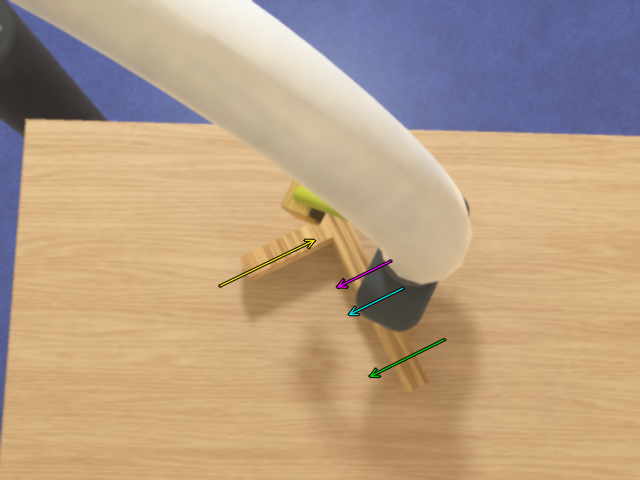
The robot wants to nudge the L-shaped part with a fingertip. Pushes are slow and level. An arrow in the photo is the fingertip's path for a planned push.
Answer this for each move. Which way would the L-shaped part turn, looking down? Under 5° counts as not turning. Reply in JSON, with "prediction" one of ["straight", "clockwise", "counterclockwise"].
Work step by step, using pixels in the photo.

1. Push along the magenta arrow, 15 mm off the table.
Center of mass: (346, 283)
Path: (390, 261) to (338, 286)
Looking along the push, its line passes 1 mm right of the center of mass.
That leaves almost no lever to turn it.
Answer: {"prediction": "straight"}
